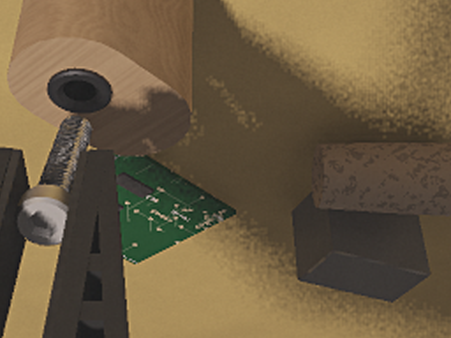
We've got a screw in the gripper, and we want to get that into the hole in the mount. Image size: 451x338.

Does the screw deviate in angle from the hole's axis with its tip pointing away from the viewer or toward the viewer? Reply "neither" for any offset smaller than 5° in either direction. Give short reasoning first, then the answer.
If it were straight, the screw would be seen about 51° from end-on
It's seen about 31° from end-on
Its tail end leans 51 - 31 = 20° toward the viewer, so its tip points away from the viewer
=> away
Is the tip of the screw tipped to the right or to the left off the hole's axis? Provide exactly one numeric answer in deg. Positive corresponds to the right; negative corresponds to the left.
6
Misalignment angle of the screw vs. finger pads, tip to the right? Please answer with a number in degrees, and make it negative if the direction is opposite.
0
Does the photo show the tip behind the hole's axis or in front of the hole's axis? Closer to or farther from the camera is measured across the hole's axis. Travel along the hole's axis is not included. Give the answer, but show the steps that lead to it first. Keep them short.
Tip at (76, 128), hole at (79, 94)
Gap along the axis ≈ 7.3 mm
Pushed straight in, it lands at (80, 99)
Its miss has a component of 4.4 px away from the viewer
Scale that way ≈ 3.39 px/mm
Offset = 4.4 / 3.39 = 1.3 mm
=> behind
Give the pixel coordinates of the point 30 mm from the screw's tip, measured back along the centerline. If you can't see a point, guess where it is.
(44, 223)
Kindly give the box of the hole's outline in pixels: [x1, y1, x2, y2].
[62, 83, 95, 105]
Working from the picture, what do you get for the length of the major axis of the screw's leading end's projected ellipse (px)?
32 px
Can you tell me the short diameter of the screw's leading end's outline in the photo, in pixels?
26 px
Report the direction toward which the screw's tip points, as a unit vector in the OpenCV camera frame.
[-0.03, -0.46, 0.89]
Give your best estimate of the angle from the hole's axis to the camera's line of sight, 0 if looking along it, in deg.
49°
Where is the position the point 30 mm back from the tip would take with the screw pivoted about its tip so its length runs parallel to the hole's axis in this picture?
(57, 271)
